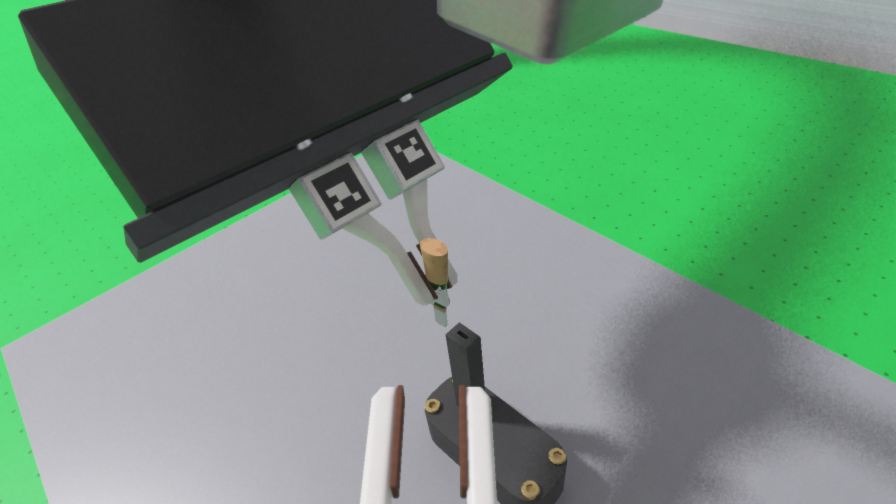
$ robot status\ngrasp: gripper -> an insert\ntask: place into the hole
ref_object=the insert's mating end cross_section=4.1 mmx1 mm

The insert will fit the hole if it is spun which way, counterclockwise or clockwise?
clockwise
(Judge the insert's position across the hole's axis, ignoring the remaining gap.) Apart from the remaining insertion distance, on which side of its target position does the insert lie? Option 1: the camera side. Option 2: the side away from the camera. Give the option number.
1
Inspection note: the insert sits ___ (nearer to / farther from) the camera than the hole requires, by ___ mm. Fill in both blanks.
Nearer to, 5.5 mm
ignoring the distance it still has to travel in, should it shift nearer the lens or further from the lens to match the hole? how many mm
further from the lens, 5.5 mm
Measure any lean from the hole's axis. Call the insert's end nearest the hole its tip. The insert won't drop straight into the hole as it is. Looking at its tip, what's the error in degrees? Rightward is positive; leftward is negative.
-2°
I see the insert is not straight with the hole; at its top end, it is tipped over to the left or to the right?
It is tipped to the right.
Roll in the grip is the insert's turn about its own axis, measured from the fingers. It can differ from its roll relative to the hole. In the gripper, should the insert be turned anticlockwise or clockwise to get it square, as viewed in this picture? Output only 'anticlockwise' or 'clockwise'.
clockwise
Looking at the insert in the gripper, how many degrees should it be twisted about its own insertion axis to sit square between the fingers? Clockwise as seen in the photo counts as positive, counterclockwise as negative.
13°
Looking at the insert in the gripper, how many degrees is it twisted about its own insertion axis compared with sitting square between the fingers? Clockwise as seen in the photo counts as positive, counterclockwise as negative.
-13°
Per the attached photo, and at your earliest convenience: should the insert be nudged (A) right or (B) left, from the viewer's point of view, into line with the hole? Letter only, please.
A
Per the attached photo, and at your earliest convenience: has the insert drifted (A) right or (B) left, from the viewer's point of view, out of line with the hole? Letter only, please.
B
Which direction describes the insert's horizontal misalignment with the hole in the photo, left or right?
Left
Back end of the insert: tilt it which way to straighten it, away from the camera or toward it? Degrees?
Away from the camera, 9°
